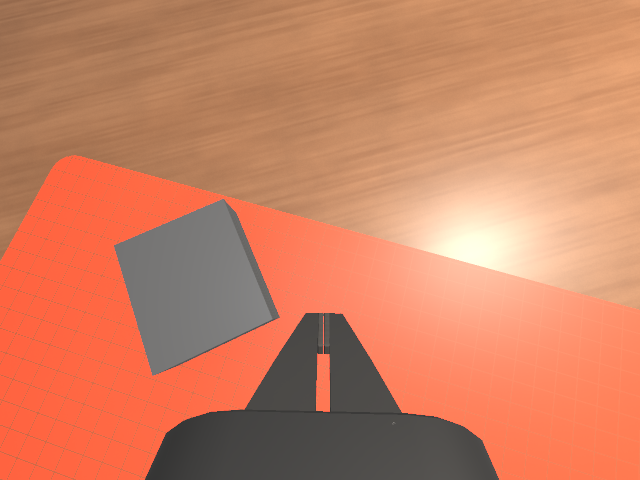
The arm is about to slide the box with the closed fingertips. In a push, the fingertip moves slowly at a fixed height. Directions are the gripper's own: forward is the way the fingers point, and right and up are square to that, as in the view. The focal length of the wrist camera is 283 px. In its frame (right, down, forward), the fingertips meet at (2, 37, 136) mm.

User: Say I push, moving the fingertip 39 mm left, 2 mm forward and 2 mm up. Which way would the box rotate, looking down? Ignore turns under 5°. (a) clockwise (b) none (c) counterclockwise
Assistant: a
